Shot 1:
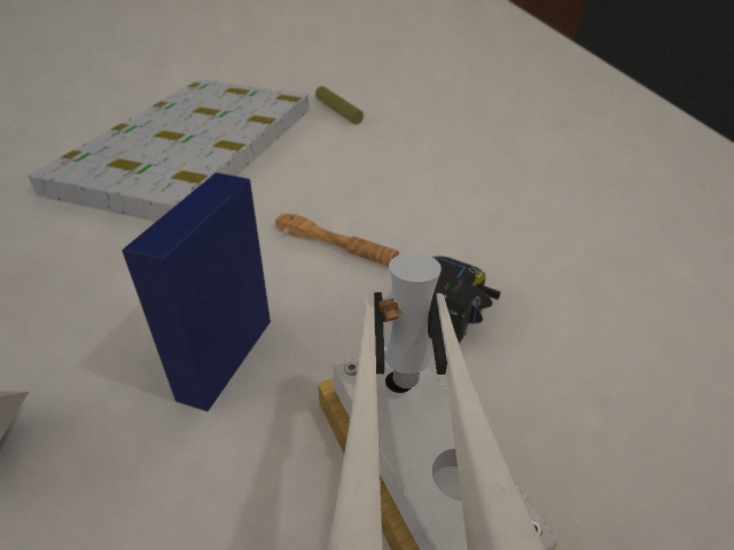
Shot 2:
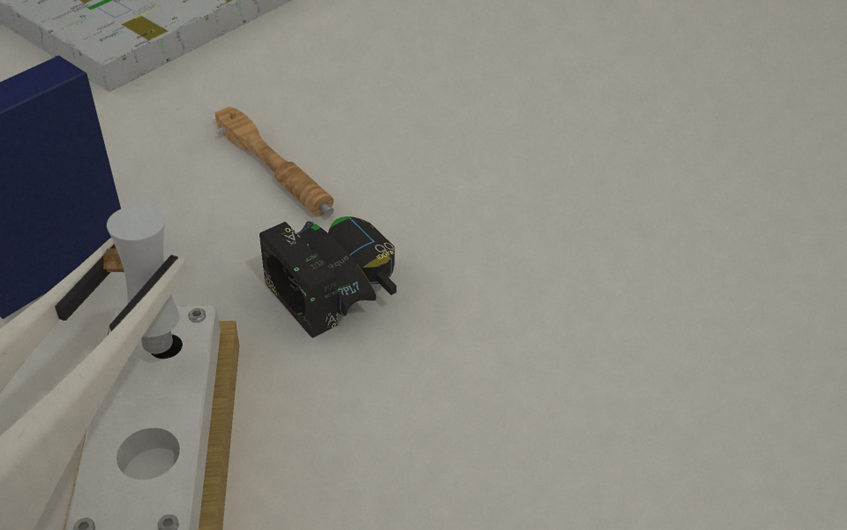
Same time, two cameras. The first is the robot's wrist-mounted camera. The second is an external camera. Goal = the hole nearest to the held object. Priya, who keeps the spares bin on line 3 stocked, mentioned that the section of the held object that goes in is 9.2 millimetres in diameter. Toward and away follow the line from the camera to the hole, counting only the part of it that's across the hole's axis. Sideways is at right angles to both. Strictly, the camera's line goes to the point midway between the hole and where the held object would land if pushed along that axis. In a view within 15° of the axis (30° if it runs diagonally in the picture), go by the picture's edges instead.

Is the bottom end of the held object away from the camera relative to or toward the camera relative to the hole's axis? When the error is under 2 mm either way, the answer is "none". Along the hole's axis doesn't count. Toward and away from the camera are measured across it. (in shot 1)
toward
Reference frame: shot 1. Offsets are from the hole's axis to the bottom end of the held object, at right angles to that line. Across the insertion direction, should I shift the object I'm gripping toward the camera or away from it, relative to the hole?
I should shift it away from the camera.
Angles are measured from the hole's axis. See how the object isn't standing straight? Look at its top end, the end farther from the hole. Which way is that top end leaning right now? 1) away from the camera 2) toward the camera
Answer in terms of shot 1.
1
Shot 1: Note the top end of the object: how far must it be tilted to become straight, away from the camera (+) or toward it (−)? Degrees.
-4°
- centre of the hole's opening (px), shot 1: (399, 381)
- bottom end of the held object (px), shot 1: (405, 379)
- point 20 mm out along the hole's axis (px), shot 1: (402, 344)
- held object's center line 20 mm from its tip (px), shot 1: (409, 336)
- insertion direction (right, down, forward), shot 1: [-0.01, 0.78, 0.63]
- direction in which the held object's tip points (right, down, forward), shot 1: [-0.01, 0.82, 0.57]
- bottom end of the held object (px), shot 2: (157, 343)
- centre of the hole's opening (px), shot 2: (165, 346)
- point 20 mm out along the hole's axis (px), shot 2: (155, 303)
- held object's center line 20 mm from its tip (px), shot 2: (149, 296)
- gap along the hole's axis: 7.7 mm
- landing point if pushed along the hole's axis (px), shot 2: (161, 359)
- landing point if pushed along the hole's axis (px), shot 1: (404, 392)
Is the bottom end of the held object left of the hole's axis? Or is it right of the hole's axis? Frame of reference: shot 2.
left
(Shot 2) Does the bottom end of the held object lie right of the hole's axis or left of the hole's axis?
left
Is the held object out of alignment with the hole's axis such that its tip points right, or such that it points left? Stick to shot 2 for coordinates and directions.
left
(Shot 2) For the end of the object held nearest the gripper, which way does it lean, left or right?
right
